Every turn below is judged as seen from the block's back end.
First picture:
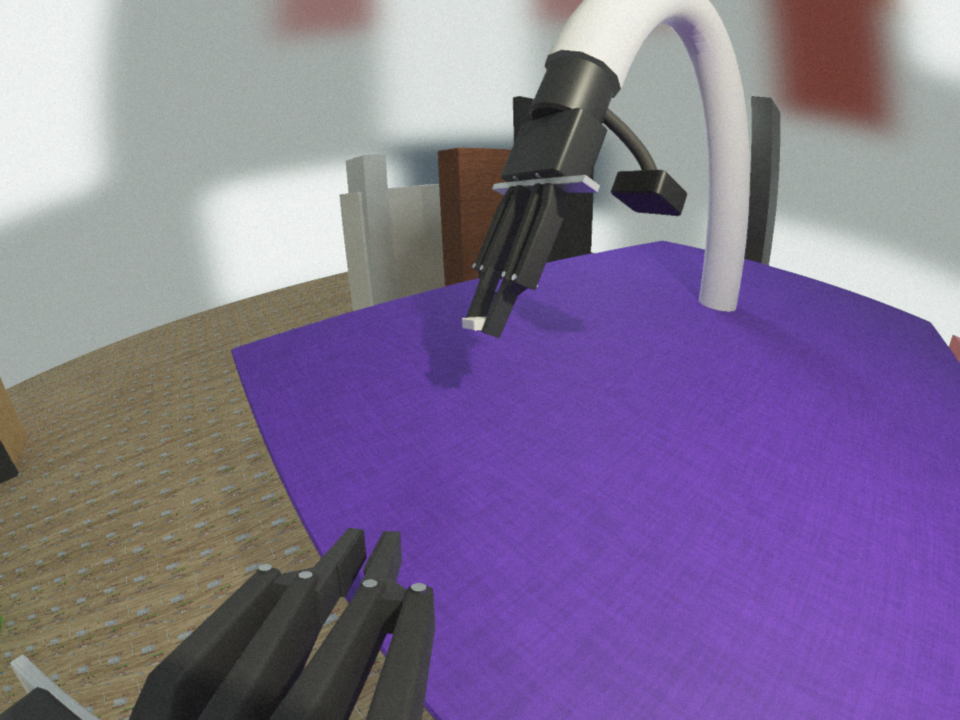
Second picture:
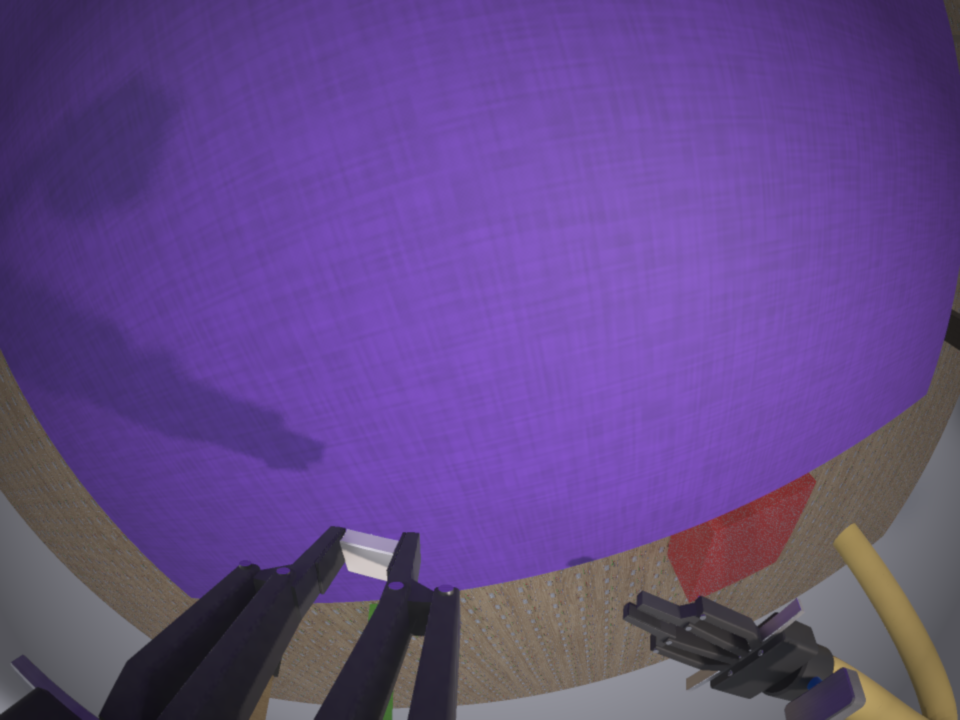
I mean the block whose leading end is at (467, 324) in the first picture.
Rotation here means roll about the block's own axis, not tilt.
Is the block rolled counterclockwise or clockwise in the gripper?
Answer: clockwise

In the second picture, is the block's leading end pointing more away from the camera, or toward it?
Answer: away
